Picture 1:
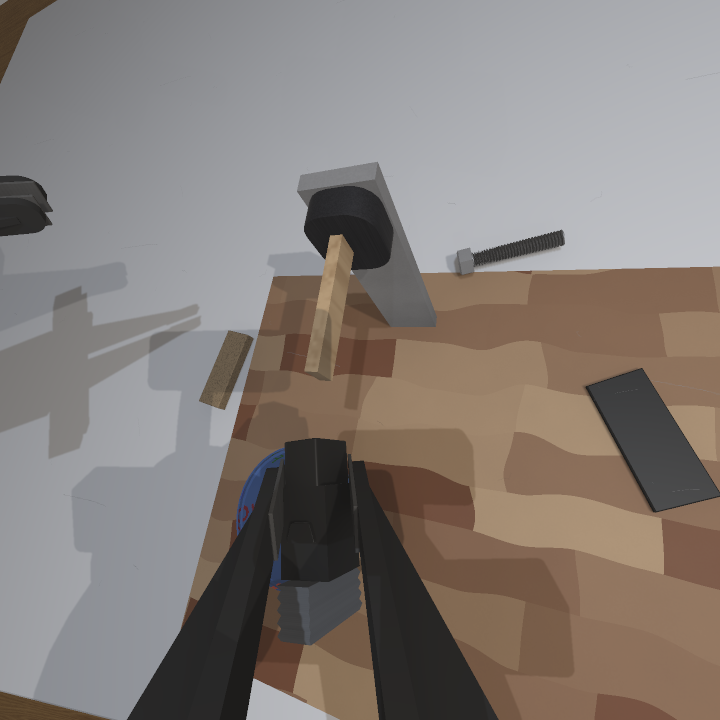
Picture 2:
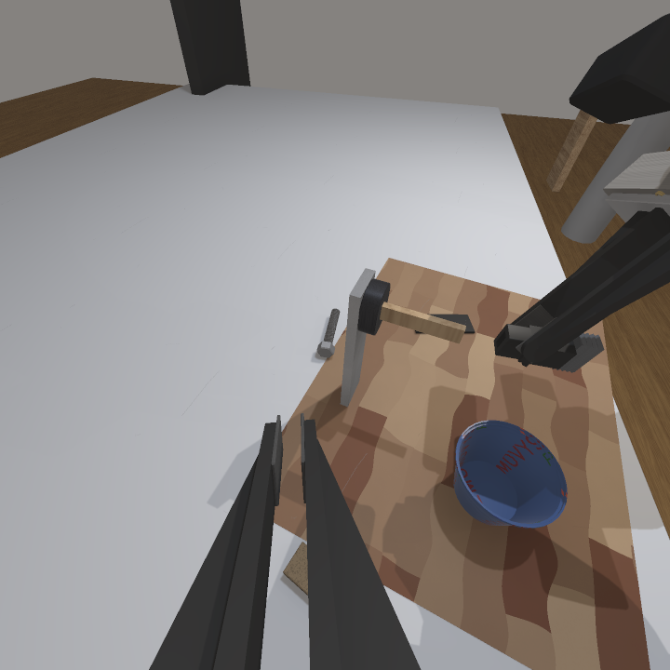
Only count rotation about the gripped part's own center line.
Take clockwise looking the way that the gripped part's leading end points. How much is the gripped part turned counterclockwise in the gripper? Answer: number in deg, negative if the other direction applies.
30.5
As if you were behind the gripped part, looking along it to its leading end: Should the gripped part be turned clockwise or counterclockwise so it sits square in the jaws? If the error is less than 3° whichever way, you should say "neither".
Clockwise
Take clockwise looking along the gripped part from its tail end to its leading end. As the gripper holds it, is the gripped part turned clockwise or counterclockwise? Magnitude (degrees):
30.5° counterclockwise
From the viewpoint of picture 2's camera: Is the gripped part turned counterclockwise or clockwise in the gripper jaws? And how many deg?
30.5° clockwise
